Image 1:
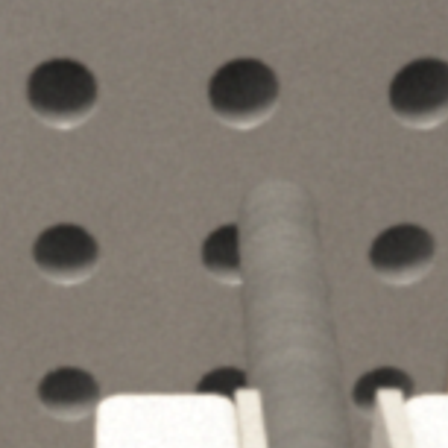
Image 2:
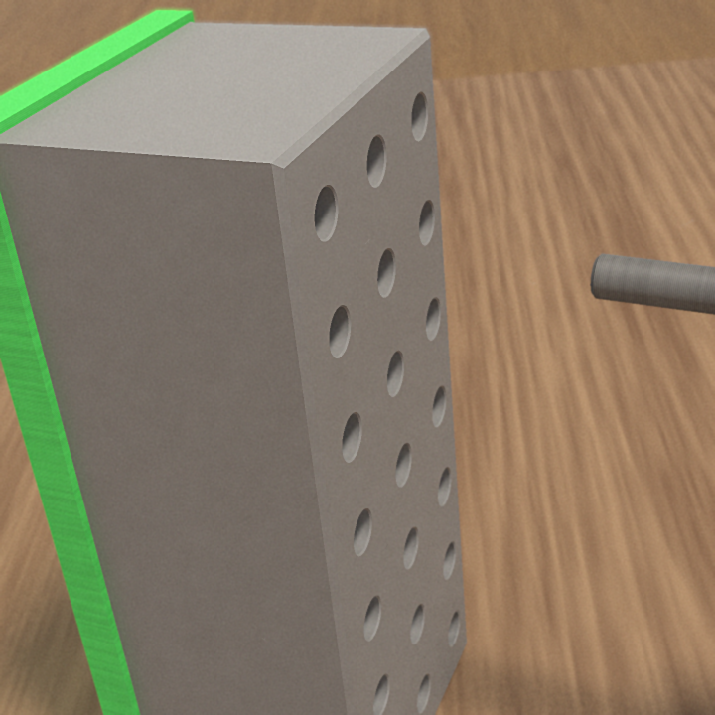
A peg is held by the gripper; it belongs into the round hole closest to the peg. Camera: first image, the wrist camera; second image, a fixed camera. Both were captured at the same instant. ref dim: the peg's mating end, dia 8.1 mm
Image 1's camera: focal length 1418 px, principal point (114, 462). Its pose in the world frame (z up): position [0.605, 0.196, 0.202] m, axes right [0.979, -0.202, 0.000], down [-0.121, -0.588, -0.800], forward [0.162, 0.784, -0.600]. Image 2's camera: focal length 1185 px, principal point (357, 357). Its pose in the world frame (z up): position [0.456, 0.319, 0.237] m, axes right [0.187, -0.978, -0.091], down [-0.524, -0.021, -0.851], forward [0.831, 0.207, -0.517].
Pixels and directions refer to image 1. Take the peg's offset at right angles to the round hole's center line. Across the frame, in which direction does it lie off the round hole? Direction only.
right
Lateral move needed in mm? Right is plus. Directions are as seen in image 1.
-1.1 mm
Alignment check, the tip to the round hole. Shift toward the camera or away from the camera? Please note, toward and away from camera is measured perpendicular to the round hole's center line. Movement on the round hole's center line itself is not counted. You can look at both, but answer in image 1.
Away
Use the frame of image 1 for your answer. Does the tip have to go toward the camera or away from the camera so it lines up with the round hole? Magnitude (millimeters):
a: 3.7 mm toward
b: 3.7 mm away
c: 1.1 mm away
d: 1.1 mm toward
b
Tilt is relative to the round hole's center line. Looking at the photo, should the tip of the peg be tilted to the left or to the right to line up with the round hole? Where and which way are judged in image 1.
To the left.
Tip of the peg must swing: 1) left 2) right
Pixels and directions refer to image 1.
1
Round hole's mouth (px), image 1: (243, 93)
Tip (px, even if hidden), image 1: (276, 210)
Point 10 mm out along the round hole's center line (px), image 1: (249, 125)
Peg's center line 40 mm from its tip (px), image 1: (300, 441)
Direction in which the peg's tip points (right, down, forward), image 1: [0.04, -0.60, 0.80]
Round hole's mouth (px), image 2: (386, 272)
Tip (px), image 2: (595, 275)
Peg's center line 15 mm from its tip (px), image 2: (680, 286)
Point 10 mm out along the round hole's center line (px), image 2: (435, 278)
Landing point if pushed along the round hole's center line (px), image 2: (385, 254)
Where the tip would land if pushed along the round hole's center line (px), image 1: (247, 63)
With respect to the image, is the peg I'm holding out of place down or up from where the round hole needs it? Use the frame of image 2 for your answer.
up
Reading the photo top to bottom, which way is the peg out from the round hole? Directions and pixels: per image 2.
Toward the top
